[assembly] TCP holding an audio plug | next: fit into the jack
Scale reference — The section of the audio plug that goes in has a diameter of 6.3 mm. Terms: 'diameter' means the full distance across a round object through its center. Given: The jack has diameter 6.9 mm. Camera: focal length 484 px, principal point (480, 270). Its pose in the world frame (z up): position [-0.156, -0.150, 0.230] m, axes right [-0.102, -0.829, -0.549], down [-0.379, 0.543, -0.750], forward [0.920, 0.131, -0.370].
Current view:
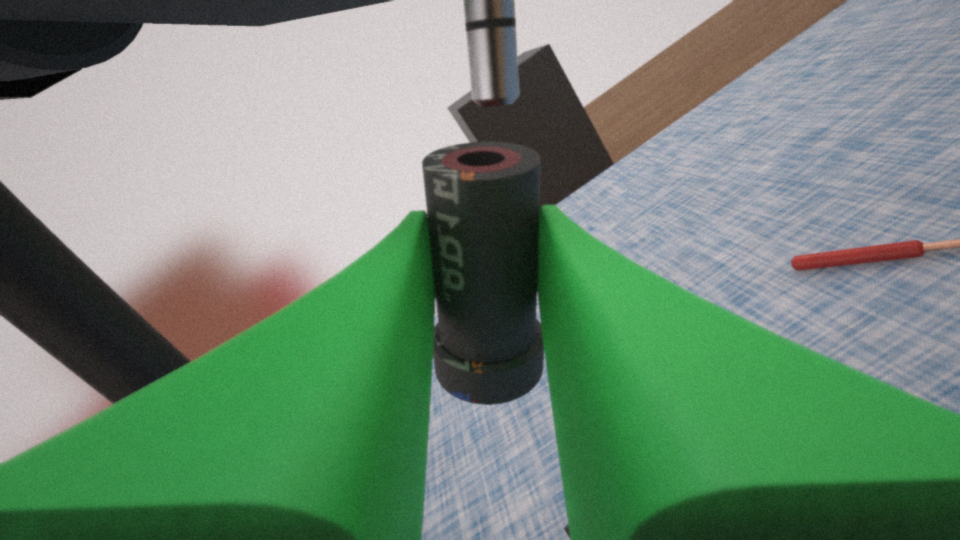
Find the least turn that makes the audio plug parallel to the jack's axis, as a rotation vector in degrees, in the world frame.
[2, -8, -4]
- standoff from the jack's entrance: 7.7 mm

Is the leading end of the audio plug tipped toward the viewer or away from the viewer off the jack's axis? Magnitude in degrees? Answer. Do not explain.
toward, 8 deg

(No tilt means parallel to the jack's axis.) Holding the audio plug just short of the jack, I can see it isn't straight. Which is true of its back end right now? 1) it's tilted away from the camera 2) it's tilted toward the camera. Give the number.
1
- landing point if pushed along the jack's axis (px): (497, 160)

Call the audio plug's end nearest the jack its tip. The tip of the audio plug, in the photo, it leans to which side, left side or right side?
right

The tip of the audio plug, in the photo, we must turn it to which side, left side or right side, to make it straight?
left
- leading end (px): (496, 104)
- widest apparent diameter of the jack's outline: 48 px
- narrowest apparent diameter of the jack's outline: 15 px

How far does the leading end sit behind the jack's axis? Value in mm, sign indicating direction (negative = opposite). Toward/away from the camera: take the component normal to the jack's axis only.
-1.1

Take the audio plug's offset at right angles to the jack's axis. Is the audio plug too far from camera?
No
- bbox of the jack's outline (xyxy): [457, 151, 505, 166]
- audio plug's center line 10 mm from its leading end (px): (490, 20)
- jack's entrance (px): (481, 158)
